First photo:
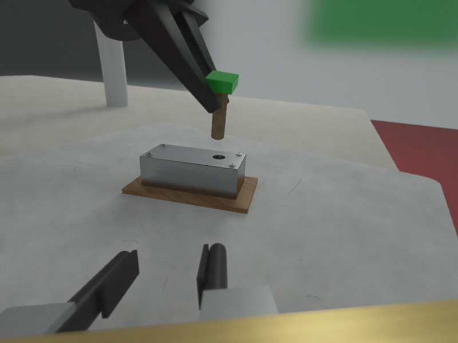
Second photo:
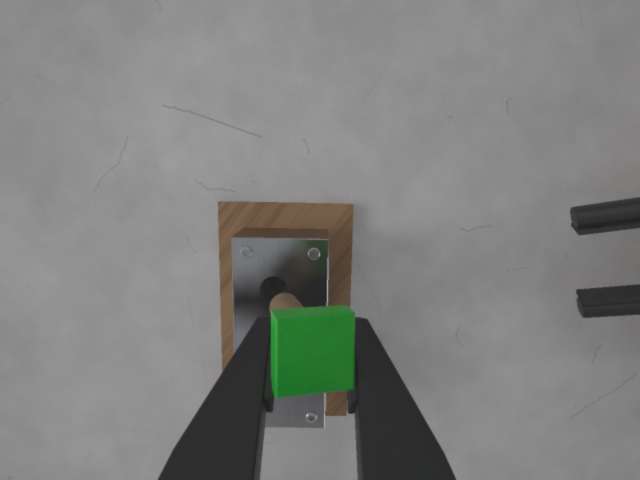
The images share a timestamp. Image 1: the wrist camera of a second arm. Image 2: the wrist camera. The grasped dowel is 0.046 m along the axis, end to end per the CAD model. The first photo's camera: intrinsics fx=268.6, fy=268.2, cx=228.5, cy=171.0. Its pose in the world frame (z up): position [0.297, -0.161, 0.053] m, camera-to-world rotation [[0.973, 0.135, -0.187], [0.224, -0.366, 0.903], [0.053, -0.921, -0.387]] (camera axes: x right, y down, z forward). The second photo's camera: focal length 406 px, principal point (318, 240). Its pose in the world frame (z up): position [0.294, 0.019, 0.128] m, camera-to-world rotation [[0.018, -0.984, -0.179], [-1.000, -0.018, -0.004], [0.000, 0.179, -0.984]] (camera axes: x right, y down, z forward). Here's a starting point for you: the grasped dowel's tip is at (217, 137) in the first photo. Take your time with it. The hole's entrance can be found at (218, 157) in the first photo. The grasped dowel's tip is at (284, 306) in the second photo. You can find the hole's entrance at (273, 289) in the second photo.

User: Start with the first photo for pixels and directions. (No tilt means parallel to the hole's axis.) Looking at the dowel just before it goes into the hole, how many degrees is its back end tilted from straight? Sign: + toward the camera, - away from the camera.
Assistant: +15°
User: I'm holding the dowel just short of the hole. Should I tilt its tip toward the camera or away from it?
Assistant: Toward the camera.
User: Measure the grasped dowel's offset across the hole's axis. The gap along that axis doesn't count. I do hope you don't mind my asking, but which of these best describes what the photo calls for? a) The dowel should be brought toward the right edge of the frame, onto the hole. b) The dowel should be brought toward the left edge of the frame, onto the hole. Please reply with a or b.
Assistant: a
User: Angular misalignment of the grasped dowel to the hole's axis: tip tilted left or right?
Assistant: Left
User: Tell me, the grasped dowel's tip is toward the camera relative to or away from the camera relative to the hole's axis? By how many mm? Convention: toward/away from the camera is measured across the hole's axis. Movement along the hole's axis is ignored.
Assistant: Toward, 5.2 mm
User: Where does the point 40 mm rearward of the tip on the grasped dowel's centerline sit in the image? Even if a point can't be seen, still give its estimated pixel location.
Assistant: (221, 84)
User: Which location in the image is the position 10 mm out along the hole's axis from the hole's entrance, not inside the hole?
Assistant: (219, 145)
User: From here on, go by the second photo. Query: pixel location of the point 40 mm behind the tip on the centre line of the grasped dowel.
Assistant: (310, 346)
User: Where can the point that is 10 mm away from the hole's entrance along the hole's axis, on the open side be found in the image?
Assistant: (270, 297)
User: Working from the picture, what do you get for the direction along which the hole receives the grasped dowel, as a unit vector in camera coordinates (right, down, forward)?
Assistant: [0.00, -0.18, 0.98]
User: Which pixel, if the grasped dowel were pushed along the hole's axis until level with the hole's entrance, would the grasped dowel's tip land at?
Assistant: (288, 290)
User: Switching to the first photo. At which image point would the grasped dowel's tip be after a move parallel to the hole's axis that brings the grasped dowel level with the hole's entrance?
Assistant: (216, 159)
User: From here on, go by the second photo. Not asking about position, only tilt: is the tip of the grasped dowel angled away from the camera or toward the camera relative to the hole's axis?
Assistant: Away
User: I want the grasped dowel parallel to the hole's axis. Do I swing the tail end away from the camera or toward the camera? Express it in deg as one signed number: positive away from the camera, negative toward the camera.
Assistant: +10
